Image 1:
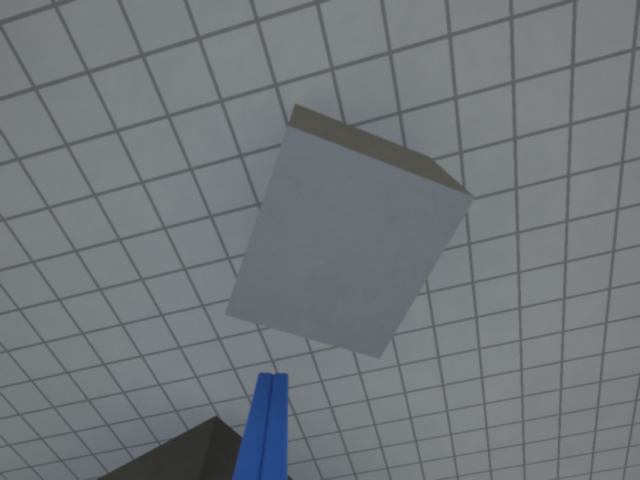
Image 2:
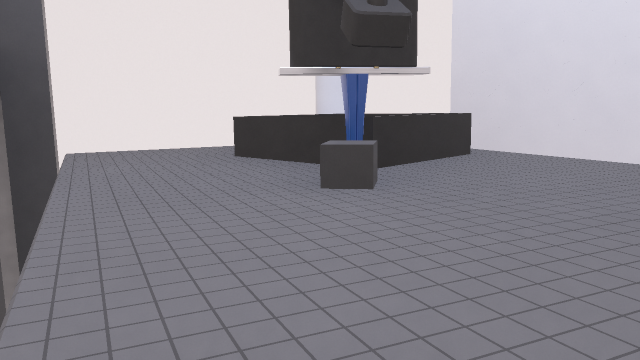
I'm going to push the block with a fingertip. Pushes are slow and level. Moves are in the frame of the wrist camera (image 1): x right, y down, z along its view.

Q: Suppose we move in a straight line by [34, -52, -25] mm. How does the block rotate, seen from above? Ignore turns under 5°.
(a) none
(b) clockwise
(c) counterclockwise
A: c
